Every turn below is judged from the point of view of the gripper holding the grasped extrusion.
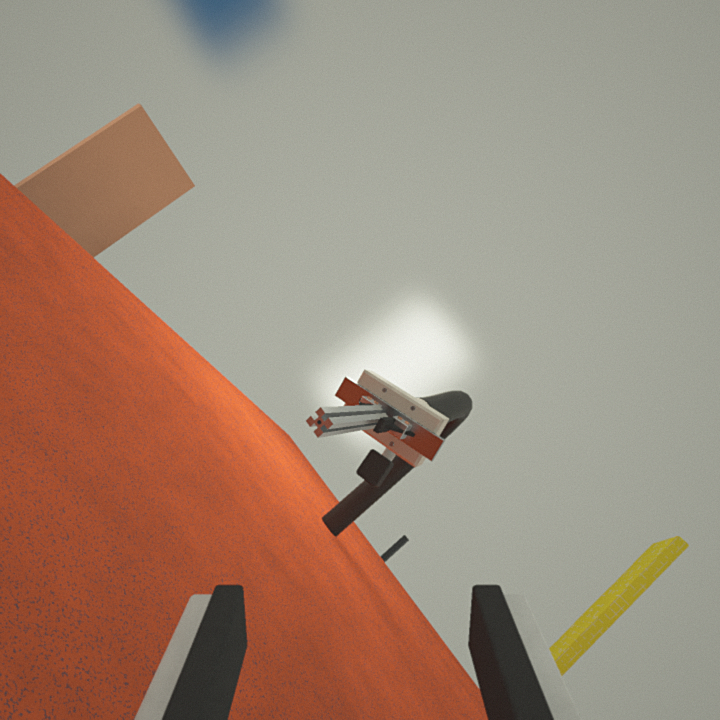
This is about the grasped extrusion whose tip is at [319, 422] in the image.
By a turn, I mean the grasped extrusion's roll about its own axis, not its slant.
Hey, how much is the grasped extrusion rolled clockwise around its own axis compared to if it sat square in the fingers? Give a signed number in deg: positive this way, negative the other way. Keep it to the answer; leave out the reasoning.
-19

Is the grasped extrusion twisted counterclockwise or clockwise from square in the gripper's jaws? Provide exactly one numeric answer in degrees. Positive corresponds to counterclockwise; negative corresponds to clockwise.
+19
